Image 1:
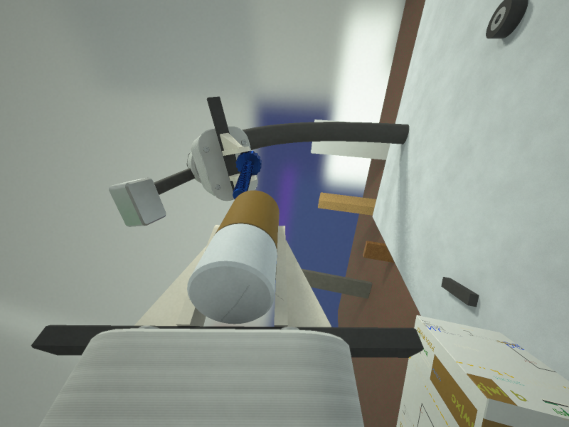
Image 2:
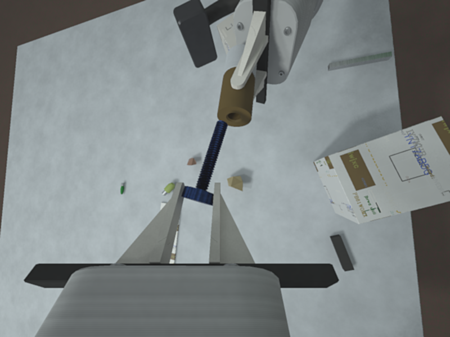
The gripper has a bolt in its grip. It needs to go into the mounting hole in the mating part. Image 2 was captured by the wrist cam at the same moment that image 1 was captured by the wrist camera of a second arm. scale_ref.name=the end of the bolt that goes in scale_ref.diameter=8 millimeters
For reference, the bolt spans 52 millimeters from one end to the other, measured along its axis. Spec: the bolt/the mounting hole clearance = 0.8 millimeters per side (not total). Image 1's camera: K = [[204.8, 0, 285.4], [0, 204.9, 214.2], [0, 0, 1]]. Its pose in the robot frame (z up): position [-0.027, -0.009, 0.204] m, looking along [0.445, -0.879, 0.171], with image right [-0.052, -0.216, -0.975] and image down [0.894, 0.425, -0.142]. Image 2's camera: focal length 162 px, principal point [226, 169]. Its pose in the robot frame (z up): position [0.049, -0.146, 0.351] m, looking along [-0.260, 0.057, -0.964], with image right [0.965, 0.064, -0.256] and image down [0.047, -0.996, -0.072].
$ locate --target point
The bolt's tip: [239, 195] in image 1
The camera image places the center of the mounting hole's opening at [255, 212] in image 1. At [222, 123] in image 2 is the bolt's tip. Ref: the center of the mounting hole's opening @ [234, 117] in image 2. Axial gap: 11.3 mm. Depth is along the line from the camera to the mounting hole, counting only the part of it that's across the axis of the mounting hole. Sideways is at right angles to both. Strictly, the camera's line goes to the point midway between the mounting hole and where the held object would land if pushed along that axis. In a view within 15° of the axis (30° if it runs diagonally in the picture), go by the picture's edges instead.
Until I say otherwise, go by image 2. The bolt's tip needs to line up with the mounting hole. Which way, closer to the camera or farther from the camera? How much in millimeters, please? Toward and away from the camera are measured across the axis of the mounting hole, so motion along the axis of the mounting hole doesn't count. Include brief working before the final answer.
Image 2: tip at [222, 123], mounting hole at [234, 117]
Image 1: tip at [239, 195], mounting hole at [255, 212]
Let g be the gap along the axis, d the offset away from image 2's camera, and s the offset to the right in image 2
s ≈ -7.5 mm
In image 2 it looks 4.5 mm out along the axis: 0.84 g + 0.55 d + 0.02 s = 4.5
In image 1 it looks -11.4 mm across the axis (right is positive): 0.84 d + 0.54 s = -11.4
Solving: g = 11.3 mm, d = -8.8 mm
Final answer: farther, 8.8 mm

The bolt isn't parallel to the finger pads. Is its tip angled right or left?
right

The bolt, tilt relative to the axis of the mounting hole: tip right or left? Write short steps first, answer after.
Tip at [222, 123]
50 mm back along its center line: [198, 197]
If it were straight, that would be at [211, 199]
The difference has a component of 12.8 px left
At about 1.74 px/mm, that's 12.8 / 1.74 = 7.4 mm
Its tail end leans asin(7.4 / 50) = 9° that way, so its tip points right
Final answer: right
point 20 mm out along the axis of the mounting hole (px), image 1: [259, 198]
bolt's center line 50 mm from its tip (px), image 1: [249, 163]
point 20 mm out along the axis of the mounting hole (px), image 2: [231, 142]
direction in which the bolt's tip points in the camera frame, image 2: [0.27, -0.93, 0.26]
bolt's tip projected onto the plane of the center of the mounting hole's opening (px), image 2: [224, 108]
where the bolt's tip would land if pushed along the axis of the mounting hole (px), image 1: [234, 203]
